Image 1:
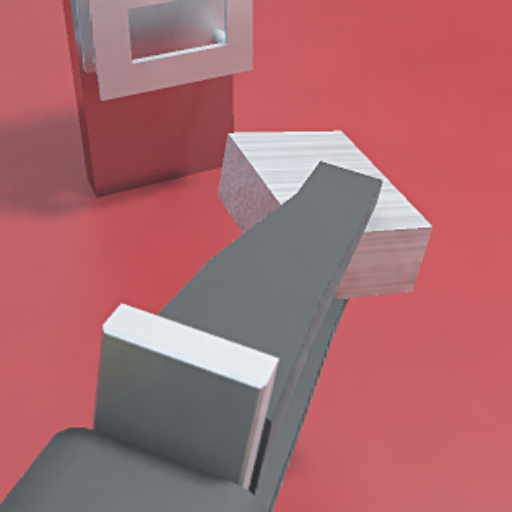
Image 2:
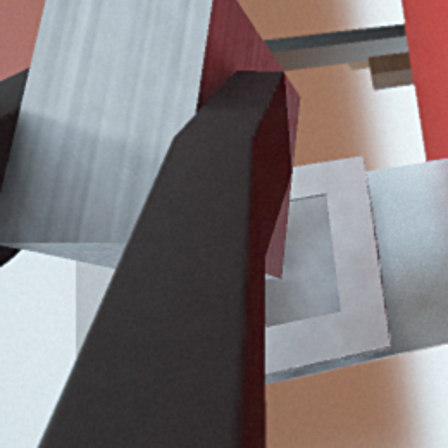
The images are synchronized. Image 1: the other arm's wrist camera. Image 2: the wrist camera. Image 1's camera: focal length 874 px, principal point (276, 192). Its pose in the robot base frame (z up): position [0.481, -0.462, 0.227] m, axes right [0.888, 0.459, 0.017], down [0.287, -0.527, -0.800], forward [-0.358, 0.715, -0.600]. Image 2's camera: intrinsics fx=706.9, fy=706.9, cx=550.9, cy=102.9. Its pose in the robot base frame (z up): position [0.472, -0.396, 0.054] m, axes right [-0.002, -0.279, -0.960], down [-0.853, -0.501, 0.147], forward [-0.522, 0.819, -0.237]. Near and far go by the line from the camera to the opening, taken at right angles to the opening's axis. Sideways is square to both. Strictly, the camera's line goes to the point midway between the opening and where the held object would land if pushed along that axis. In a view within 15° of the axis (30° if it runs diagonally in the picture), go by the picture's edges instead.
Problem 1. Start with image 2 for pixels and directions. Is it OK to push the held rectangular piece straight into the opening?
No. Tilt the held rectangular piece's back end 3 deg right and 3 deg up in the image, pivoting on its leading end. Roll it 12 deg counterclockwise, as seen from its back end. Shift the held rectangular piece 3 mm left. Then guide it straight in.
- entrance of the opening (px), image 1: (179, 27)
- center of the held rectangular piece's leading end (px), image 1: (280, 162)
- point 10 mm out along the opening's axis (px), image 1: (189, 39)
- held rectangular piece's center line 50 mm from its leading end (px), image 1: (358, 261)
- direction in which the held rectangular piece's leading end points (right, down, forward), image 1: [-0.38, -0.51, 0.77]
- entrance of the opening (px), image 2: (297, 257)
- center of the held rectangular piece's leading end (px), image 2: (237, 183)
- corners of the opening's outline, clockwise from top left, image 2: (255, 205), (326, 193), (340, 311), (266, 327)
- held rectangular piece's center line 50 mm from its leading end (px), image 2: (118, 99)
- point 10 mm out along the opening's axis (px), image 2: (291, 252)
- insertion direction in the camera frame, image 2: [-0.17, 0.36, 0.92]
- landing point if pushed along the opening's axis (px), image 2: (305, 258)
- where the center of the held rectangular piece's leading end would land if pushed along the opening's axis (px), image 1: (177, 34)
